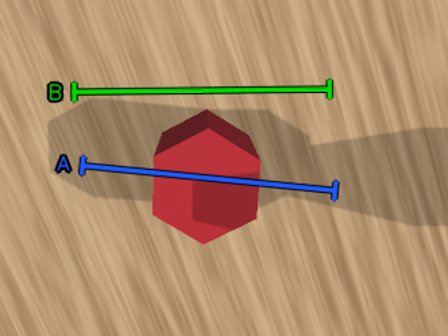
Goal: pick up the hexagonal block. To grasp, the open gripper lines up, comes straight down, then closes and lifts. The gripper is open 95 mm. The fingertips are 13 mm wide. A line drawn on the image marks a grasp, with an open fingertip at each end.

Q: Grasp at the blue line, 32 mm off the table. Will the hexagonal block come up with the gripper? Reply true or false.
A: true
